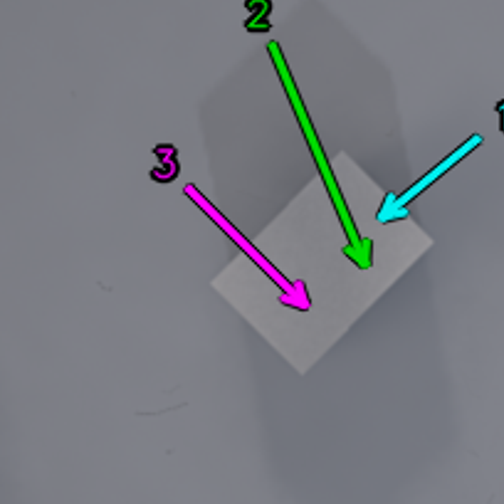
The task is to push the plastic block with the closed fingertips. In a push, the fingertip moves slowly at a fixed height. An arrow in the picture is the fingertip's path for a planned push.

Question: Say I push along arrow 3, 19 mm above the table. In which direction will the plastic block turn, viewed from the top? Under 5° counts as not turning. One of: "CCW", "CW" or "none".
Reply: CCW
